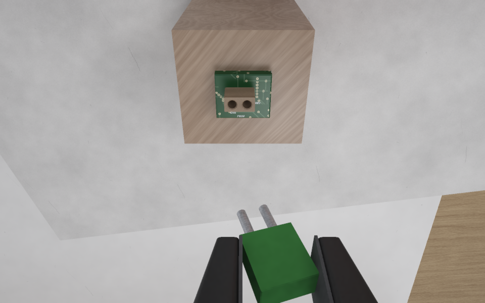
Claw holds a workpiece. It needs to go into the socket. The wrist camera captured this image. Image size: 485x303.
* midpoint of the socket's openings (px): [239, 104]
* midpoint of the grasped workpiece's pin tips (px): [252, 210]
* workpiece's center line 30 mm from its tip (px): [287, 286]
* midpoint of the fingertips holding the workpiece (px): [276, 254]
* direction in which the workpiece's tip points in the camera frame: [-0.30, -0.57, 0.76]
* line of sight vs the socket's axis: 26°
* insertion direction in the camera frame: [0.00, -0.56, 0.83]
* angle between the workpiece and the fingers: 18°
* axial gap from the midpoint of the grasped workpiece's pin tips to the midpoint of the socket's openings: 7.82 cm
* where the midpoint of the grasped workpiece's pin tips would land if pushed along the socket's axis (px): [248, 107]
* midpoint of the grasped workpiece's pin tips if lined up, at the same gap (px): [237, 206]
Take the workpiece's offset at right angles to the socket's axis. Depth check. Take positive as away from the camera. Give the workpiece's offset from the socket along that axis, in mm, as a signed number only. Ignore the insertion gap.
+1.8
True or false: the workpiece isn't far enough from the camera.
False
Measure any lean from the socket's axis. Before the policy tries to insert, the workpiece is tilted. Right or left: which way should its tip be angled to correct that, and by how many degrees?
Right, 18 degrees
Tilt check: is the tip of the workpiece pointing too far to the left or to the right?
left
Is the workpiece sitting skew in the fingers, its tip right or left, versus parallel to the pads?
left
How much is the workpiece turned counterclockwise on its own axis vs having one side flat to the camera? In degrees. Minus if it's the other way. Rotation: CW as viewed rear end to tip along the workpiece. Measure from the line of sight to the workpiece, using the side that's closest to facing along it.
-18
